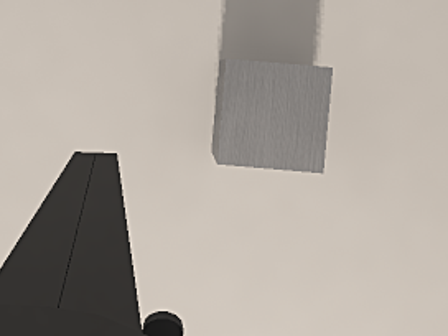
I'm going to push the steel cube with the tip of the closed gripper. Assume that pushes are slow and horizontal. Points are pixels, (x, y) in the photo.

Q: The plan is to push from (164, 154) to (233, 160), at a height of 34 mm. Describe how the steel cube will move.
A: It slides, and turns counterclockwise by about 15° (seen from above).
